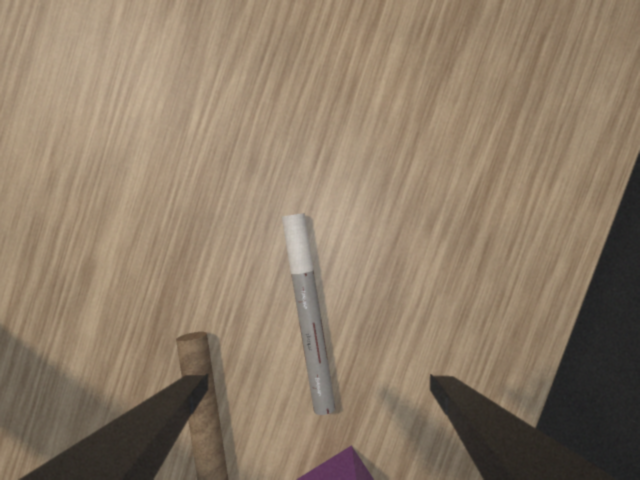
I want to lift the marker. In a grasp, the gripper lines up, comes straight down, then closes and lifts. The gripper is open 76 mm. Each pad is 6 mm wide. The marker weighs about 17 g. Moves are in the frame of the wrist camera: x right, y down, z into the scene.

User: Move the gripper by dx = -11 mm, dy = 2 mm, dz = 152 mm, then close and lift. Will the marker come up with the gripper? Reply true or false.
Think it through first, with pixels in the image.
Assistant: Open fingertips: (251, 310) and (358, 310)
Their height above the table: 4 mm
Way in: clear.
The fingers overlap it by 12 mm from their tips.
Width at the pads: 16 mm
Once gripped, the pads press on it about 10° from head-on.
Weight: about 17 g
Center of mass: (309, 313), 1 mm horizontally from the middle of where it's gripped
The pads can hold that.
Answer: true

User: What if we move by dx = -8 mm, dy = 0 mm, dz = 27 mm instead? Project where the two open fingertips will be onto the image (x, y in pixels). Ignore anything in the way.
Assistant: (206, 359) and (392, 359)

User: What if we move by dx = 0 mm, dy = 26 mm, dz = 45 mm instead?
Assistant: (235, 404) and (403, 405)
